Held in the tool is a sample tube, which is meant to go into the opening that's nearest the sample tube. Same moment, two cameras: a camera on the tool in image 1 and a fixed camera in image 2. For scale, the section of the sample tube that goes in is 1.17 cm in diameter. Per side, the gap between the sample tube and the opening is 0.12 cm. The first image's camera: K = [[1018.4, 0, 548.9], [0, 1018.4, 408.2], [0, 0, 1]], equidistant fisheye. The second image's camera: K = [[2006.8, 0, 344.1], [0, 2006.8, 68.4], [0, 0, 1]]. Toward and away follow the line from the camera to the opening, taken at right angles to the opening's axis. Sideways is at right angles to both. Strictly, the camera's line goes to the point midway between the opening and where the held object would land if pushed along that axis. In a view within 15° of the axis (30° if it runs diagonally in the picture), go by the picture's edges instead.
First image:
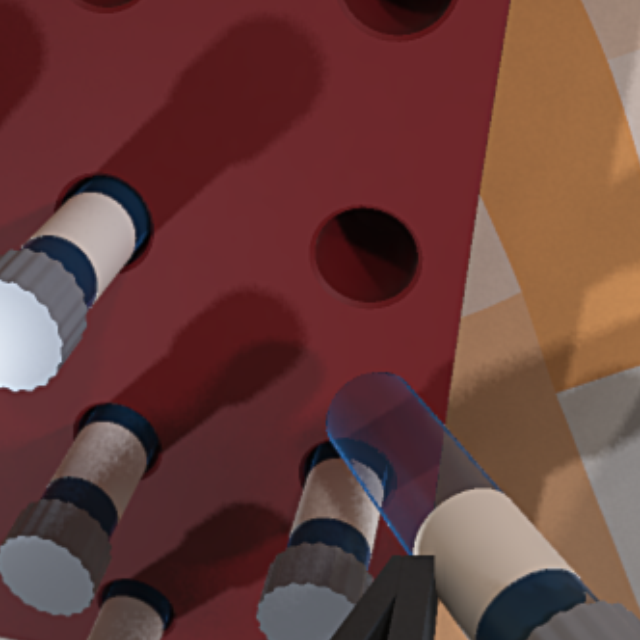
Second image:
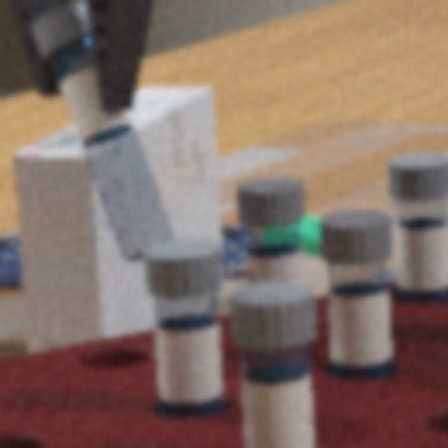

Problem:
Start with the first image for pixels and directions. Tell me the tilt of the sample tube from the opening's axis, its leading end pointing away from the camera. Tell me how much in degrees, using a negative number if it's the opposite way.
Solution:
12
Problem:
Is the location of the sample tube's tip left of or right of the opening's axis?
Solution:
right
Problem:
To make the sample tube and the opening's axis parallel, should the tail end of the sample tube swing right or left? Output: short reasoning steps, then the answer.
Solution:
Leading end at [368, 411]
30 mm back along its center line: [479, 553]
If it were straight, that would be at [325, 580]
The difference has a component of 139.9 px right
At about 10.02 px/mm, that's 139.9 / 10.02 = 14.0 mm
Its tail end leans asin(14.0 / 30) = 28° that way, so its leading end points left
Answer: left
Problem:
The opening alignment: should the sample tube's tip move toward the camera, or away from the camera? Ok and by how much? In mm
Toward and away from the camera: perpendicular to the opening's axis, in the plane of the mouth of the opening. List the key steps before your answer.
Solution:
The first image: leading end at [368, 411], opening at [365, 258]
The second image: leading end at [150, 252], opening at [116, 356]
Let g be the gap along the axis, d the offset away from the first image's camera, and s the offset to the right in the first image
s ≈ 6.2 mm
In the first image it looks 17.4 mm out along the axis: 0.45 g + 0.89 d - 0.04 s = 17.4
In the second image it looks 21.0 mm out along the axis: 0.95 g + 0.06 d + 0.29 s = 21.0
Solving: g = 19.6 mm, d = 9.9 mm
Answer: toward, 9.9 mm
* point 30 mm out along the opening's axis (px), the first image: [322, 377]
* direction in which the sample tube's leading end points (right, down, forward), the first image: [-0.50, -0.47, 0.73]
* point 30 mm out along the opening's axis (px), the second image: [107, 216]
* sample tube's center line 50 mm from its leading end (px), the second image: [72, 38]
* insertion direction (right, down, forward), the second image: [0.04, 0.98, 0.17]
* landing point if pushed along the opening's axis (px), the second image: [156, 342]
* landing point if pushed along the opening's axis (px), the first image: [389, 332]
